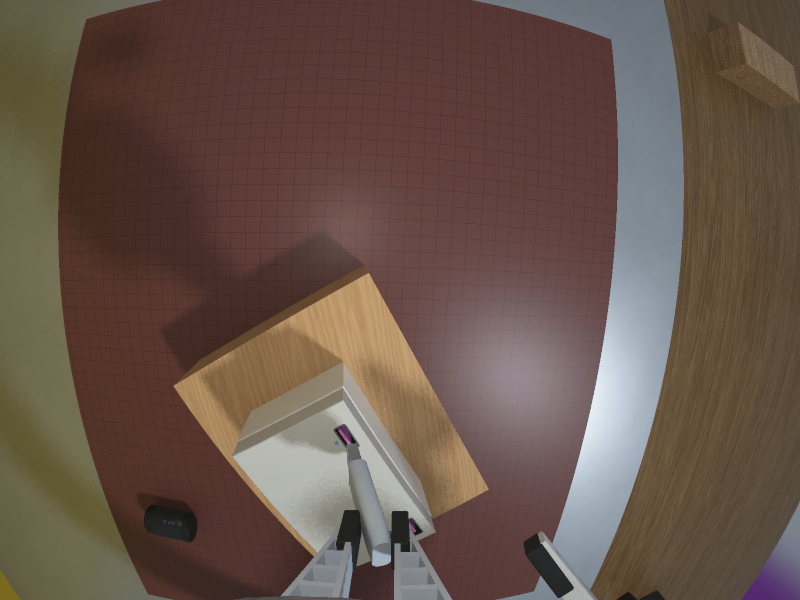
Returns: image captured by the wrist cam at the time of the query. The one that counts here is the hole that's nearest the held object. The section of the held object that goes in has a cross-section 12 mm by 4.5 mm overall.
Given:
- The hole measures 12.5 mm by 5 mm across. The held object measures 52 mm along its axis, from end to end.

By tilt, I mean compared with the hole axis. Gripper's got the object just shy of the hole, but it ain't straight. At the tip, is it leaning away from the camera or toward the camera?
Toward

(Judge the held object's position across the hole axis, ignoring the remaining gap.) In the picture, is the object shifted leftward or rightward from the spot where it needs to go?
It's shifted rightward.

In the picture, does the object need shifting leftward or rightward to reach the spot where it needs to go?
It needs shifting leftward.

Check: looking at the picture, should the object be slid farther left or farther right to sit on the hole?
Farther left

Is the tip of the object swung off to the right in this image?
No.

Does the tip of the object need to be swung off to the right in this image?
Yes.

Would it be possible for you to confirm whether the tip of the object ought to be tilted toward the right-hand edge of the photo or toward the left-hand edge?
It ought to be tilted toward the right-hand edge.

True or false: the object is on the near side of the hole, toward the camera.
False

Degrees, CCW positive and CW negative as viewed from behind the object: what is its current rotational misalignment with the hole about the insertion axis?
-29°

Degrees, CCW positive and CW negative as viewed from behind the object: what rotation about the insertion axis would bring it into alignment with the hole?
29°
